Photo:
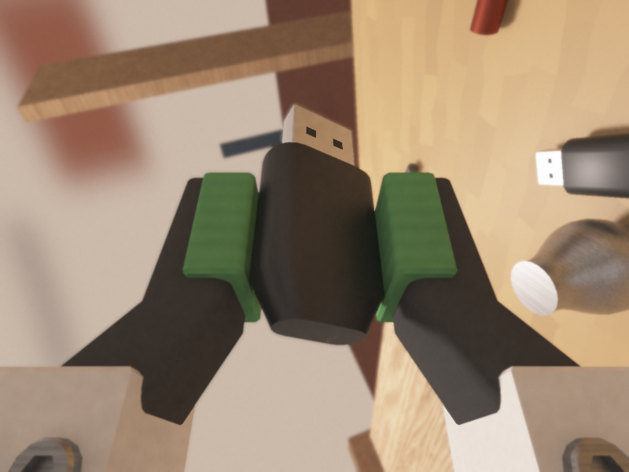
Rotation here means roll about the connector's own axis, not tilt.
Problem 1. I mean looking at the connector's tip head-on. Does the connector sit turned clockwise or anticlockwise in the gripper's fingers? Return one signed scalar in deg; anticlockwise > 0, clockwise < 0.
29
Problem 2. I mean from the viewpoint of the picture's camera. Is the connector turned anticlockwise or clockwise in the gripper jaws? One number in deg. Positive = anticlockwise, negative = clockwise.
-29
